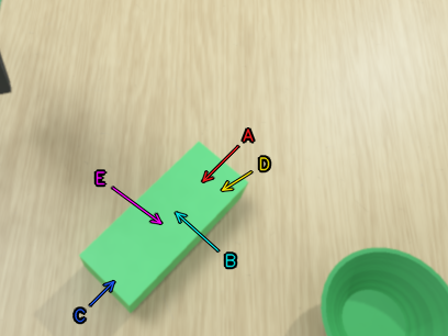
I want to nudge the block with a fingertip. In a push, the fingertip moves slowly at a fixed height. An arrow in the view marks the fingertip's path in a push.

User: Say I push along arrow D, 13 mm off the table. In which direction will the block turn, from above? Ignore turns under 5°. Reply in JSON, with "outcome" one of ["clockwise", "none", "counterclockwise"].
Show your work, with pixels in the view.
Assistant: The push goes from (251, 172) to (222, 190).
In the view, it goes mostly left.
The center of mass is at (165, 224).
The push's line passes through the center of mass.
Pushing left, through the center of mass, slides it with almost no turn.
Answer: {"outcome": "none"}
